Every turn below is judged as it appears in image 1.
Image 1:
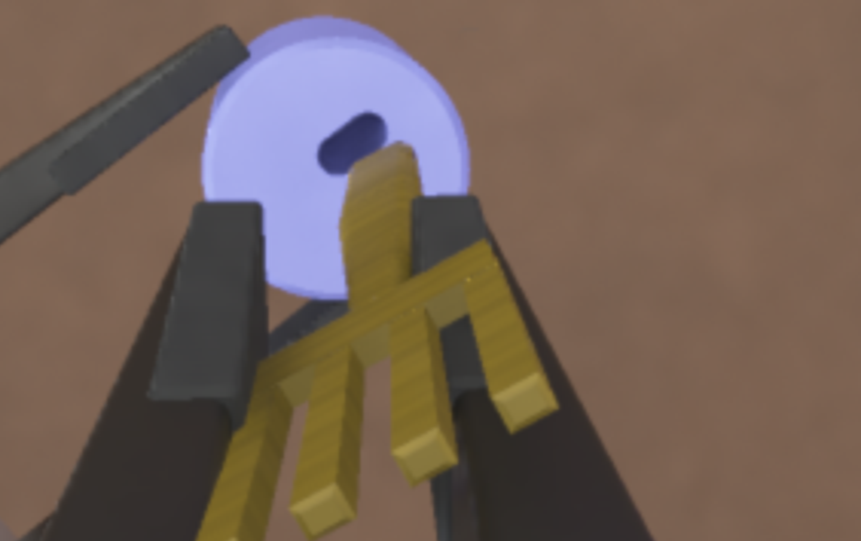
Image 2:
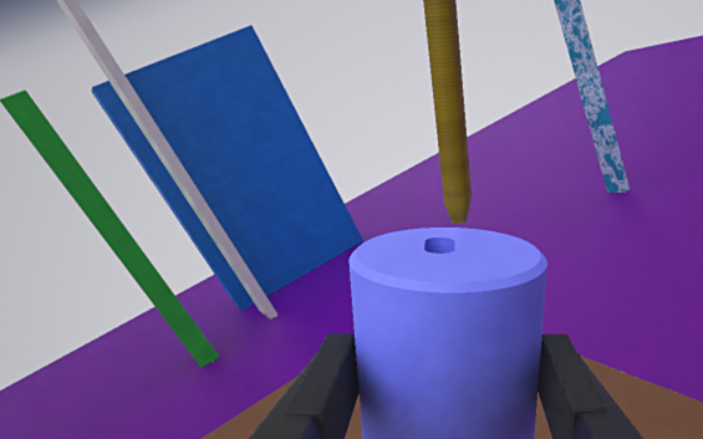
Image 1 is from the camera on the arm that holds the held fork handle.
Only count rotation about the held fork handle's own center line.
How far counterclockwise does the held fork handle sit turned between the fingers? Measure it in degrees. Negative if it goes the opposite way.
+28
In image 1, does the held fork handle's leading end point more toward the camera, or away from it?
Away
